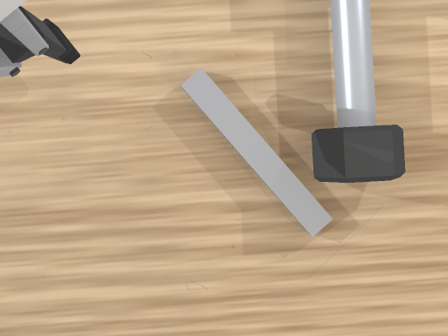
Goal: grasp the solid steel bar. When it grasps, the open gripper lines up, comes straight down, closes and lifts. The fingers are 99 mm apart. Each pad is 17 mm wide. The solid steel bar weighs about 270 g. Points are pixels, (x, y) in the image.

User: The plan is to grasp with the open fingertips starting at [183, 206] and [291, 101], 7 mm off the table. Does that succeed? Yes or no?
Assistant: Yes
